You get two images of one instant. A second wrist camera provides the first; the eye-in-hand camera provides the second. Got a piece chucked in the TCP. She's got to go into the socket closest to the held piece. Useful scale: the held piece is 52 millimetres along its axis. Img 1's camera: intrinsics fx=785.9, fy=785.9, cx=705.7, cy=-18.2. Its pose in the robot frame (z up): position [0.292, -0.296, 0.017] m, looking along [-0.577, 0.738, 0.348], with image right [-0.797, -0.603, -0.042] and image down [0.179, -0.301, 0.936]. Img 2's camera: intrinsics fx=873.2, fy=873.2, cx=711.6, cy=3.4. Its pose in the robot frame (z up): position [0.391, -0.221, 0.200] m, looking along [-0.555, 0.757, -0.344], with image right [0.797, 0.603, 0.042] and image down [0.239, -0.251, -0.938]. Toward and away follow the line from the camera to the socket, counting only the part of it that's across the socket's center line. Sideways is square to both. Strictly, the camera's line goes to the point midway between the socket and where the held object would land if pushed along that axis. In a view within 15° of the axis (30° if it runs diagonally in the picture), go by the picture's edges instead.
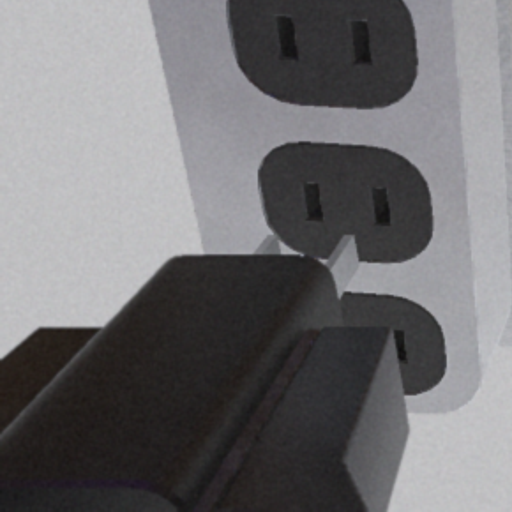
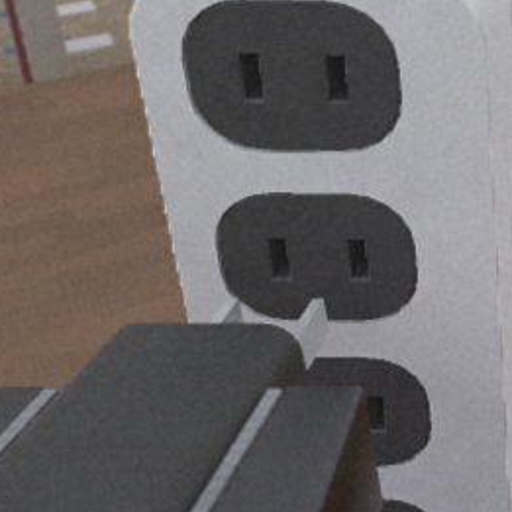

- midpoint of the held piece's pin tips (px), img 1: (315, 248)
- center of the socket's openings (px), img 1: (345, 204)
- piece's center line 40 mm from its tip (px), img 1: (159, 470)
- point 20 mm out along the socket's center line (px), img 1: (285, 281)
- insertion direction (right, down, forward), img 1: [0.05, -0.35, 0.94]
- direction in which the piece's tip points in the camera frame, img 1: [0.00, -0.35, 0.94]
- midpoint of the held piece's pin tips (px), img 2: (280, 314)
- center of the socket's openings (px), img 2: (318, 260)
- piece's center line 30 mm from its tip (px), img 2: (164, 484)
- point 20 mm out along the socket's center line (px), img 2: (265, 346)
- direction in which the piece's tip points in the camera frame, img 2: [0.00, -0.35, 0.94]
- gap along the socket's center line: 12.7 mm
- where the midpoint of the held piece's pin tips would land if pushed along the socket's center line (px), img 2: (312, 262)
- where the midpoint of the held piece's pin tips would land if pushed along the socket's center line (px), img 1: (350, 202)
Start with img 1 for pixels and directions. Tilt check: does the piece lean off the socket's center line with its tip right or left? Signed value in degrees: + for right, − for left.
-2
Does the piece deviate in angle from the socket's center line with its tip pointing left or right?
left
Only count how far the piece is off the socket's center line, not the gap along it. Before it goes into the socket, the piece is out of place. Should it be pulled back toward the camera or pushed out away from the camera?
Pushed out
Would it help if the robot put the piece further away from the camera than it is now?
Yes
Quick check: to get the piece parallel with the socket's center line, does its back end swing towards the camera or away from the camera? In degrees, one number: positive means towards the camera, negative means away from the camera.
-2
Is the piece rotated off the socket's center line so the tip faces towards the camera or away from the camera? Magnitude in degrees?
away, 2°
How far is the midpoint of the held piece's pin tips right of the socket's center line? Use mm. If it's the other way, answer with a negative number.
+0.5
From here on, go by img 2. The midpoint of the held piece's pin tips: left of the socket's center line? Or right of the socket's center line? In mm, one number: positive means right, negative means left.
-0.6
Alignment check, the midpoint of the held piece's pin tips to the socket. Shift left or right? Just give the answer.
right
